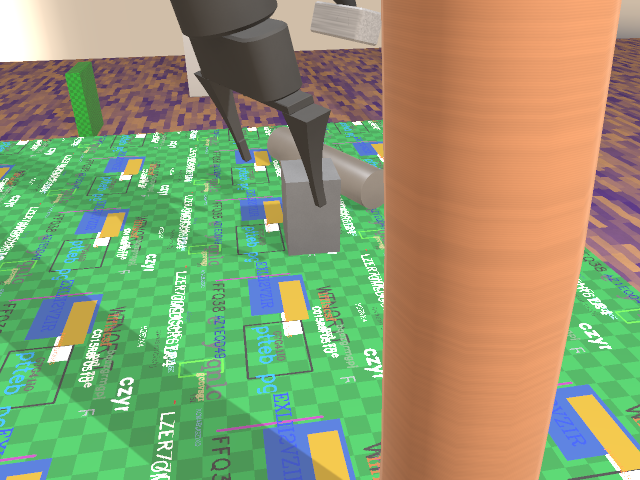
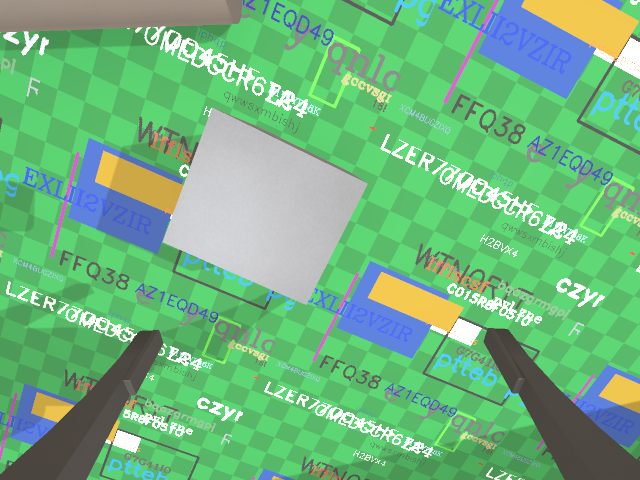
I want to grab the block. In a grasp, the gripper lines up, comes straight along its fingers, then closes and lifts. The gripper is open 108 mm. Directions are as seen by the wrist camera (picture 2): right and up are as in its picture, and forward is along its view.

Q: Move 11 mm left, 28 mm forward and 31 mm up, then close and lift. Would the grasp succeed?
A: No
